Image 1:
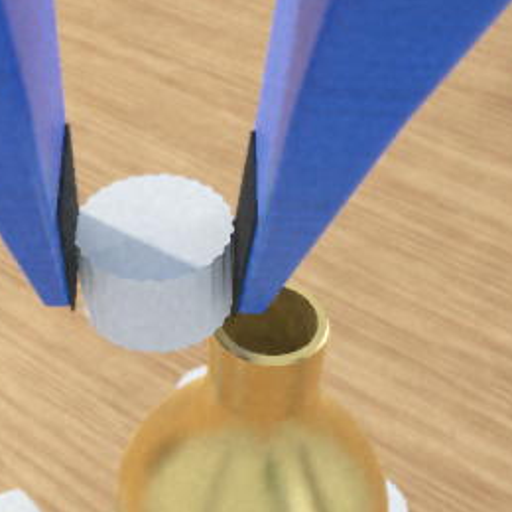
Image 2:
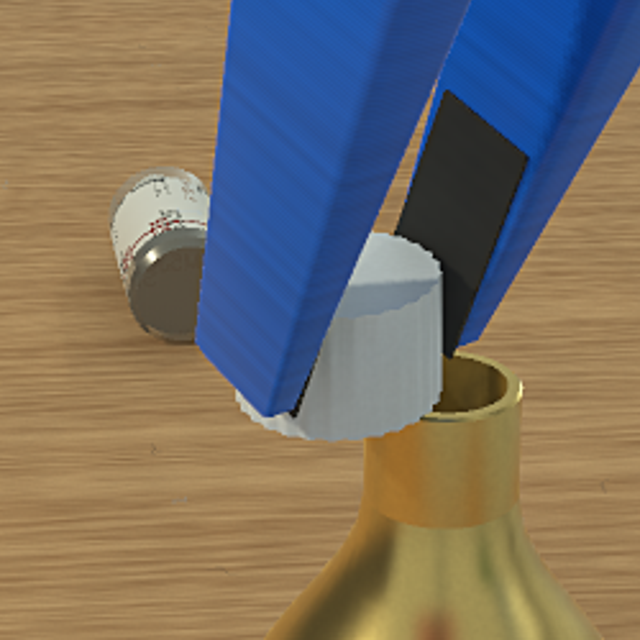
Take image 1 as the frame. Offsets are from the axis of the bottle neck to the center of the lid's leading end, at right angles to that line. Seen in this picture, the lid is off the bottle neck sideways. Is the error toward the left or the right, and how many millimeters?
Toward the left, 17.6 mm
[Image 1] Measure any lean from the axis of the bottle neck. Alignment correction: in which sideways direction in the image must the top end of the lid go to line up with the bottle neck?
Right
